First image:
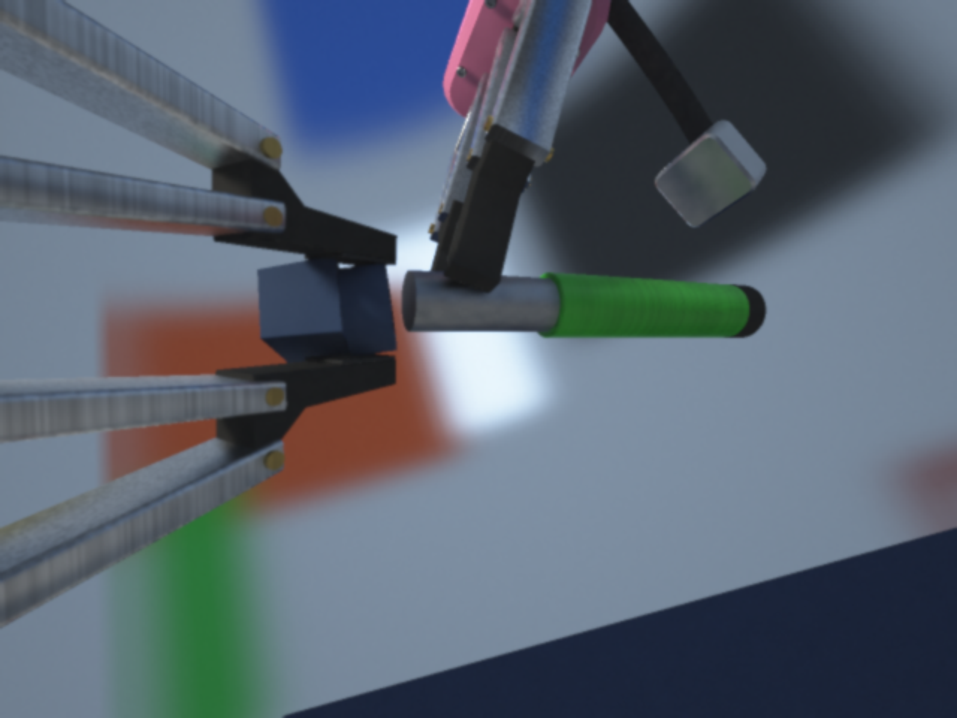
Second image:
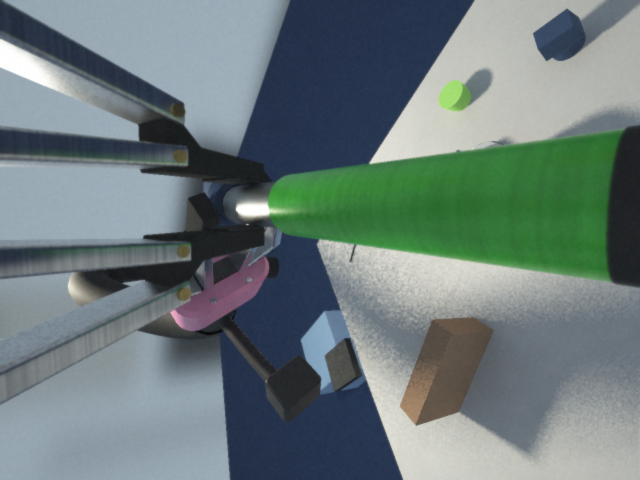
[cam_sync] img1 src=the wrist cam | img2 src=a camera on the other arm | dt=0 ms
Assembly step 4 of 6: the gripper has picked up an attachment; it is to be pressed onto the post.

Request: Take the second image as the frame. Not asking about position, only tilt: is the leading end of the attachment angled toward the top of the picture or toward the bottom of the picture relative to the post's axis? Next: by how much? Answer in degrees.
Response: Down, 15°
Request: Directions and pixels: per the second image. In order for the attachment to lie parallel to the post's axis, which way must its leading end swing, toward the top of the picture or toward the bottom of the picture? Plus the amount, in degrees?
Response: Up, 15°
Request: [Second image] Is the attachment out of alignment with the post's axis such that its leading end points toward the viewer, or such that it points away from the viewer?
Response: Toward
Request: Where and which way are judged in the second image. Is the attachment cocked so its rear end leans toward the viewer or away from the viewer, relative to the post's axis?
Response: Away
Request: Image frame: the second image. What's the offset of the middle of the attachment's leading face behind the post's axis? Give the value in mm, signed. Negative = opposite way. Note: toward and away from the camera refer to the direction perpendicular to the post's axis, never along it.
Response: 1.9
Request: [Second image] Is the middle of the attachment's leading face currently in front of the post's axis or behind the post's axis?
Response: Behind
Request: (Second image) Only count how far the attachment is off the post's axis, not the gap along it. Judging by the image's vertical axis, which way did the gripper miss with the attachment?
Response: Up
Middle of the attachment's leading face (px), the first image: (391, 307)
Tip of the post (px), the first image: (408, 300)
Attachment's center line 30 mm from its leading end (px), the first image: (291, 318)
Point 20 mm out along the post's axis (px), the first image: (343, 298)
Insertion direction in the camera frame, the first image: [0.91, -0.01, 0.41]
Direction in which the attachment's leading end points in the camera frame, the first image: [0.97, -0.13, 0.18]
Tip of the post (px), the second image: (241, 204)
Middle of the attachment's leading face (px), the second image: (240, 202)
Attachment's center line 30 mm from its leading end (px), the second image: (223, 189)
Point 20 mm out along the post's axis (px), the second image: (226, 204)
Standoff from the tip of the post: 5.2 mm
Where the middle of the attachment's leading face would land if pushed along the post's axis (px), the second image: (244, 202)
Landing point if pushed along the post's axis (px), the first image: (408, 307)
